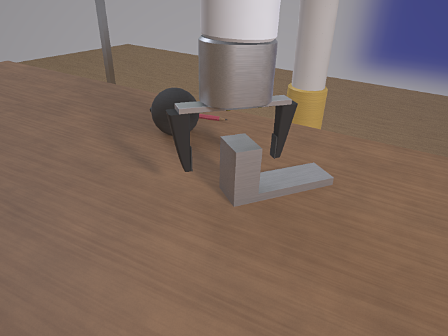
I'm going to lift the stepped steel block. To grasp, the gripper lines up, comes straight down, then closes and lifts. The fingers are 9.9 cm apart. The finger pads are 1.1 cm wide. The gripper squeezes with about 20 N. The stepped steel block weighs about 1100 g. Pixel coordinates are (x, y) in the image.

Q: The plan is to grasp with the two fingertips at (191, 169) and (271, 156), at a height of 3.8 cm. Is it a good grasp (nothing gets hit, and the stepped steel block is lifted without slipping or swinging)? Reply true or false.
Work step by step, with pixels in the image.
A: Way in: clear.
The fingers overlap it by 2.9 cm from their tips.
Width at the pads: 3.0 cm
Once gripped, the pads press on it head-on.
Weight: about 1100 g
Center of mass: (258, 173), 2.7 cm horizontally from the middle of where it's gripped
The pads can hold that.
Answer: true
